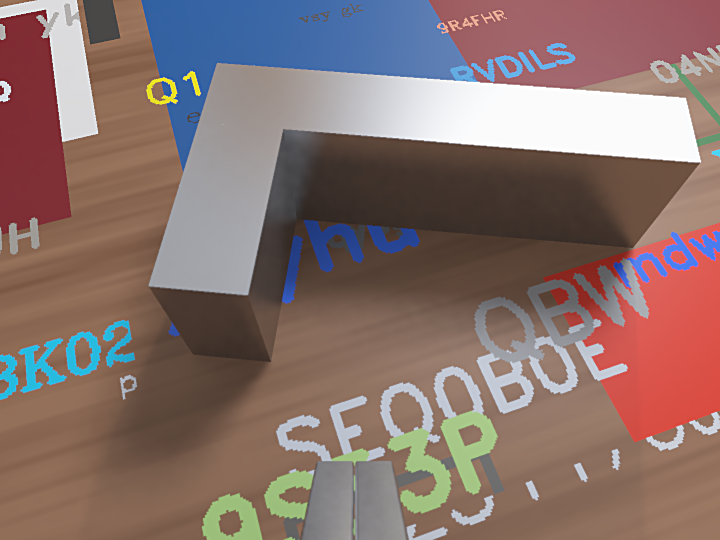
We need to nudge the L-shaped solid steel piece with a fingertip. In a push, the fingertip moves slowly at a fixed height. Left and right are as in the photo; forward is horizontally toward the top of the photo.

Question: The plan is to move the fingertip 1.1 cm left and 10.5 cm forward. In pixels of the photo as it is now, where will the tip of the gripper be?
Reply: (311, 53)

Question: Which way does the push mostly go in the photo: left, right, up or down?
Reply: up

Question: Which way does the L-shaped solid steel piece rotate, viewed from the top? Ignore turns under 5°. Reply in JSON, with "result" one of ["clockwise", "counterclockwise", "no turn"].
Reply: {"result": "clockwise"}
